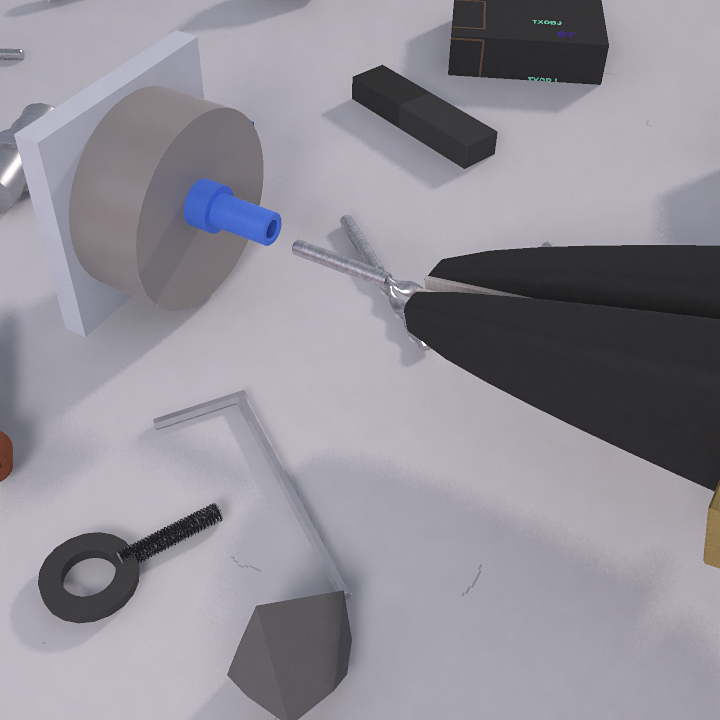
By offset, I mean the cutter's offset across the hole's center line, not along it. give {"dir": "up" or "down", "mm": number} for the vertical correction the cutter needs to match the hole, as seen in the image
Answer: {"dir": "up", "mm": 2.0}
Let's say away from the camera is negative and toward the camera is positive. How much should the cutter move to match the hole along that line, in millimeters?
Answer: +8.9 mm
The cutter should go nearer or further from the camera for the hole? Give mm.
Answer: Nearer, 8.9 mm.
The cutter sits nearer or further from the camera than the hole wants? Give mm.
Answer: Further, 8.9 mm.
